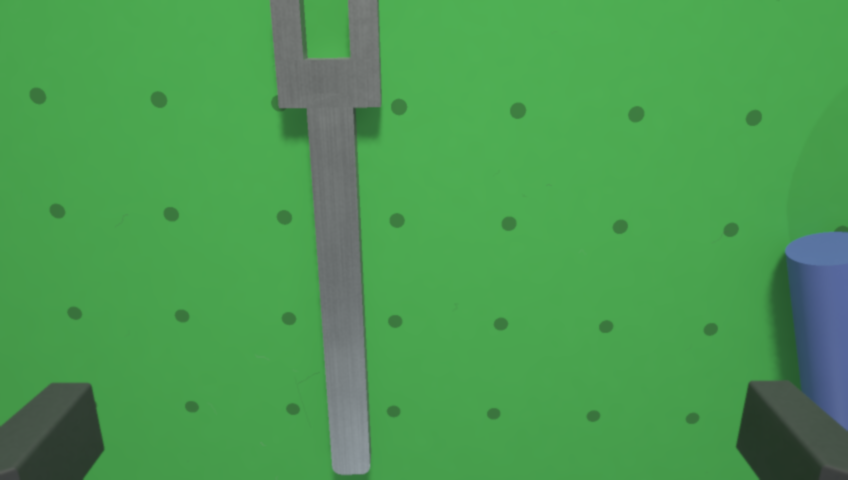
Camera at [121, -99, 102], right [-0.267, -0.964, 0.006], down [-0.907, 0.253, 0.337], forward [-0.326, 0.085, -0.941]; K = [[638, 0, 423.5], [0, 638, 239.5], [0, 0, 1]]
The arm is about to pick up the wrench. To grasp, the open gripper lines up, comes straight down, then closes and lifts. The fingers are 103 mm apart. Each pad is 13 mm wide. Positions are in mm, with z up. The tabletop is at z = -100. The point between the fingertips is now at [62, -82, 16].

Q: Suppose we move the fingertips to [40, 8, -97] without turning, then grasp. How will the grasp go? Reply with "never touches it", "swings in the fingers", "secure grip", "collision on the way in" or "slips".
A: collision on the way in
